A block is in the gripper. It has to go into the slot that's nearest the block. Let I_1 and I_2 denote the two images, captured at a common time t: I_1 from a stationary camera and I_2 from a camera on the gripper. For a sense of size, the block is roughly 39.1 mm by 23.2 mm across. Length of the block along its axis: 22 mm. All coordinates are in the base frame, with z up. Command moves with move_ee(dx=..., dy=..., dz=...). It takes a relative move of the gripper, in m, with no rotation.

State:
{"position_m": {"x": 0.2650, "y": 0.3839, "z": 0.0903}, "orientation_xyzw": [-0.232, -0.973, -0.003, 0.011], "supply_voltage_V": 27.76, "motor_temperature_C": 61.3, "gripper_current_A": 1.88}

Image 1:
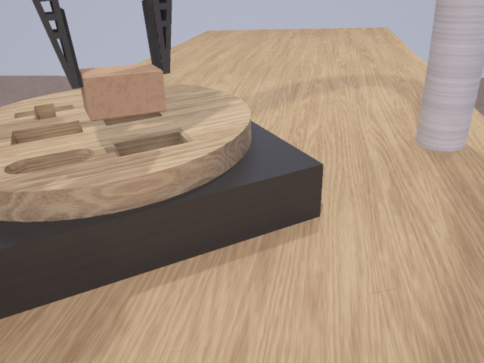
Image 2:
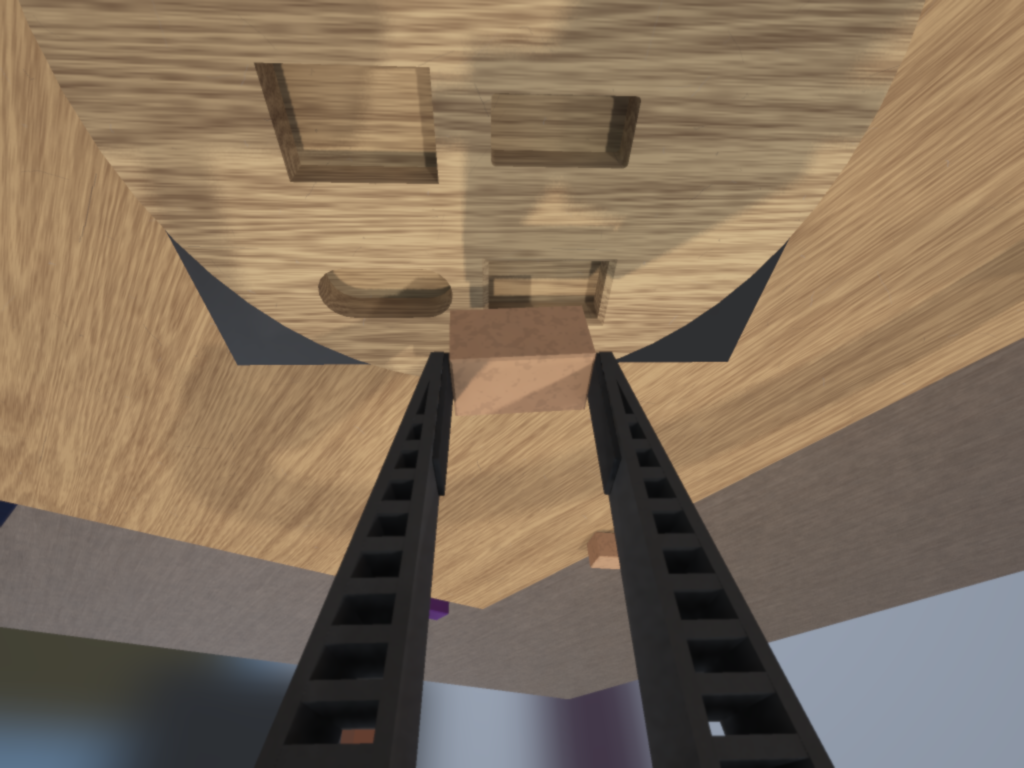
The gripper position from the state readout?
{"x": 0.2650, "y": 0.3839, "z": 0.0903}
